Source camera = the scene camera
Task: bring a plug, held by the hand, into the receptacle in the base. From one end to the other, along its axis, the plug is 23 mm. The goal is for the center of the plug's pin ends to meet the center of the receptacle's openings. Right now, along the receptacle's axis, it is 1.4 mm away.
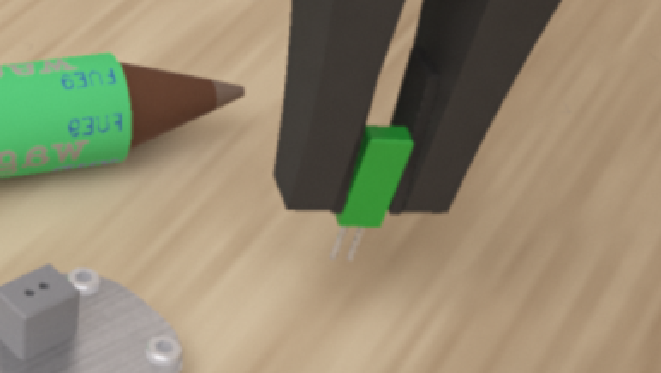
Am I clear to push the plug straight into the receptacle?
No. Swing the plug's upper end 6° to the left, pivoting on its lower end. Turn it 32° anticlockwise, as seen from its upper end. Move the plug 42.0 mm to the left and 14.4 mm nearer to the camera. Then push it straight in.
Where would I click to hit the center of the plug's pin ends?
[341, 258]
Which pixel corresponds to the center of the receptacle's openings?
[37, 288]
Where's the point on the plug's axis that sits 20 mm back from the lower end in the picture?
[382, 150]
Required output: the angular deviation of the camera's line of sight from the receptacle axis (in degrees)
48°
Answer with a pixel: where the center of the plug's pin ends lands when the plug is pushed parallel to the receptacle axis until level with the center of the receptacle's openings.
[339, 265]
